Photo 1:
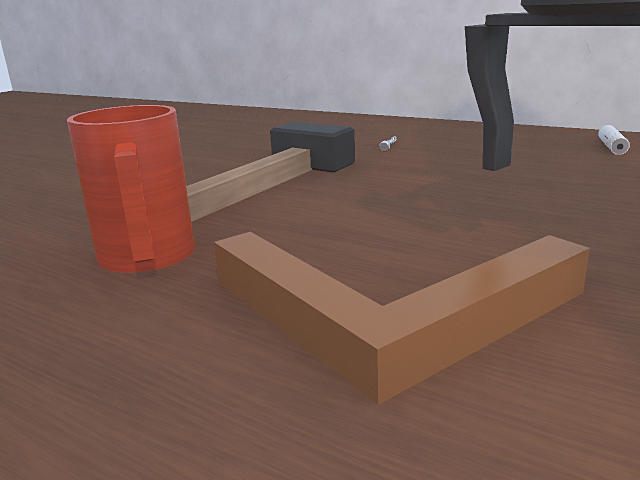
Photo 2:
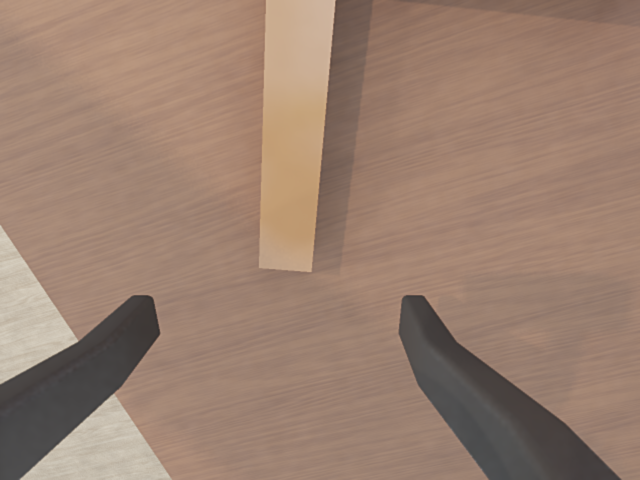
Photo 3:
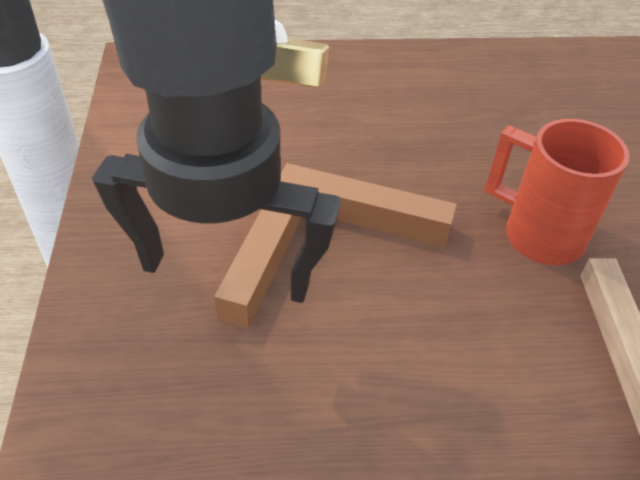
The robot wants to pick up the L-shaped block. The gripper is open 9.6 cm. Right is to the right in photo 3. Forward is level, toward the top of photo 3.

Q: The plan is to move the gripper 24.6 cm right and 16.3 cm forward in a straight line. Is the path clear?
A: No.
